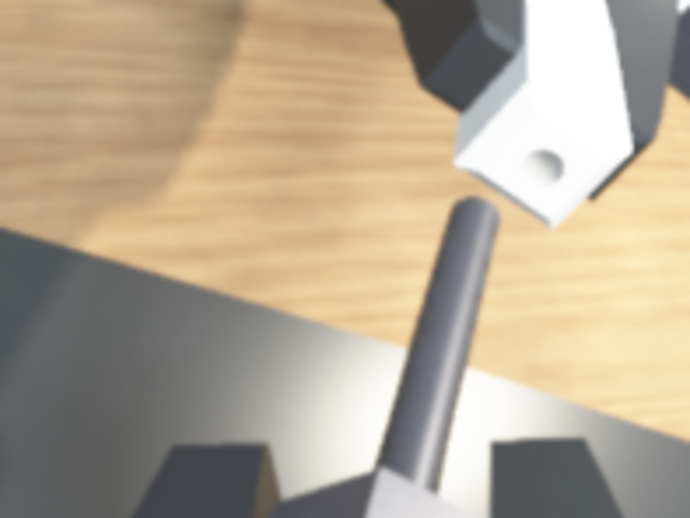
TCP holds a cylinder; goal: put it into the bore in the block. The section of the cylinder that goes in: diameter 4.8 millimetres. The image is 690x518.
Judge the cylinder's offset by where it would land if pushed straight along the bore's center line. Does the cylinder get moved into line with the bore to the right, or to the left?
right

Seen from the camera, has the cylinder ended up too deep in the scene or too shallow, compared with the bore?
Too shallow

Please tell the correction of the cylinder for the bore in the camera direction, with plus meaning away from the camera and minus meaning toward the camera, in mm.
+5.7 mm

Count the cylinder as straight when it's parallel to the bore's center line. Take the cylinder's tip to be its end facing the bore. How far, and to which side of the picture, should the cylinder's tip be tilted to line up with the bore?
6° to the left

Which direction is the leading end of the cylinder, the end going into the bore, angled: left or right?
right

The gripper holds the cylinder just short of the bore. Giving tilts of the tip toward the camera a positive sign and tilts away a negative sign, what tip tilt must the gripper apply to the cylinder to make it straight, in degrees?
+4°
